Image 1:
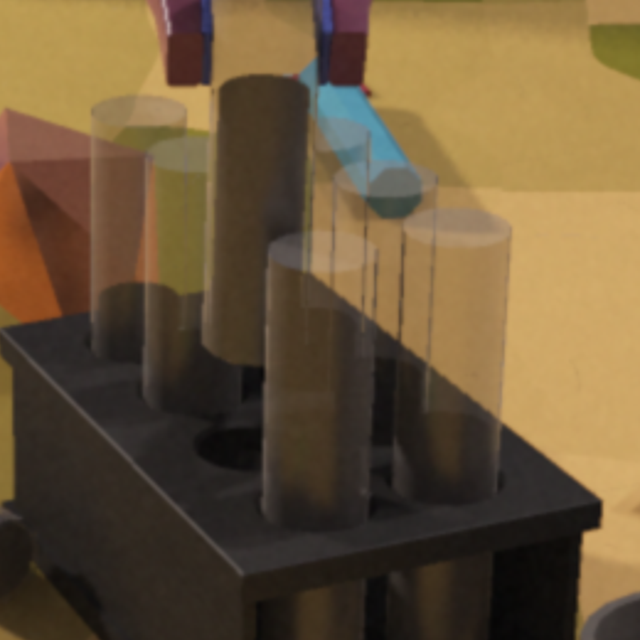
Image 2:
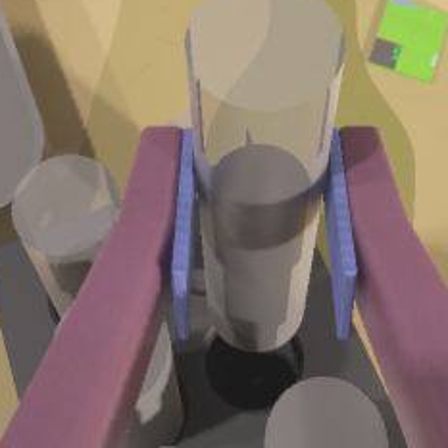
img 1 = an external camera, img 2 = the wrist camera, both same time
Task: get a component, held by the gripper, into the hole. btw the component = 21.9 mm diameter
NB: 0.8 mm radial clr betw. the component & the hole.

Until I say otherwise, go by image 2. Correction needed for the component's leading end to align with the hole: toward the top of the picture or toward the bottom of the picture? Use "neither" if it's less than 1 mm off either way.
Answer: down

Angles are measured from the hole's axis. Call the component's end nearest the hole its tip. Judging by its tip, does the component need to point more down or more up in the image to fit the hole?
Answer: up

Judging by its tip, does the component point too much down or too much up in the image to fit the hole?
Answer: down

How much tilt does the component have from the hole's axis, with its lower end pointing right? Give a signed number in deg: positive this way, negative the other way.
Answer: 0.9
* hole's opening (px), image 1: (251, 445)
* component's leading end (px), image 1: (254, 345)
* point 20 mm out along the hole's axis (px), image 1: (253, 362)
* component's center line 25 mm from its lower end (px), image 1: (258, 238)
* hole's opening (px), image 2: (252, 358)
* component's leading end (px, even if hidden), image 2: (255, 303)
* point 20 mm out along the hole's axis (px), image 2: (254, 336)
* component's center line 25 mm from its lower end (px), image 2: (257, 262)
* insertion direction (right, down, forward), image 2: [-0.02, 0.59, 0.81]
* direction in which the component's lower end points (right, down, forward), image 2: [-0.01, 0.62, 0.78]
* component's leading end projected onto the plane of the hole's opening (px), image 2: (253, 335)
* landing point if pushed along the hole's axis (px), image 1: (251, 456)
